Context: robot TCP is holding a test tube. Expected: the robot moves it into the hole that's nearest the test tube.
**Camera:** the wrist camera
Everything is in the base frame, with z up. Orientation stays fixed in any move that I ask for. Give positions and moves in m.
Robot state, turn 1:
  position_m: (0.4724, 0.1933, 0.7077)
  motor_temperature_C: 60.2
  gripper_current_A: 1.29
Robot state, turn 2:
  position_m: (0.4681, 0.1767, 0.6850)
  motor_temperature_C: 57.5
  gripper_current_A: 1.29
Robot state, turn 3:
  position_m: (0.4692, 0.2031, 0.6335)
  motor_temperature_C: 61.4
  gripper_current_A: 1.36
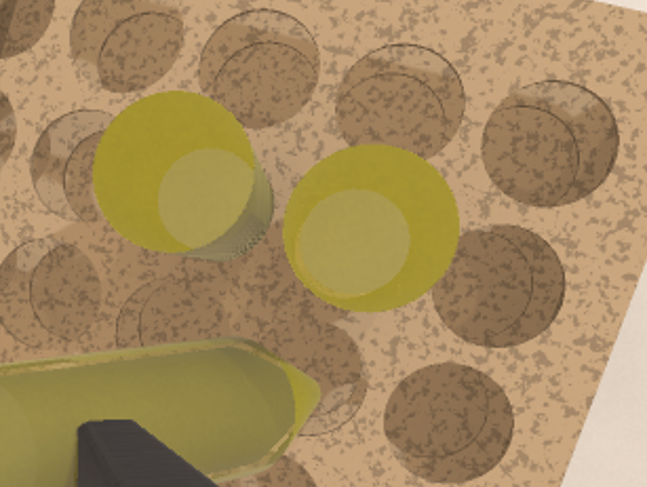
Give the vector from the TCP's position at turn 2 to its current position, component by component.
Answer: (0.0011, 0.0264, -0.0515)
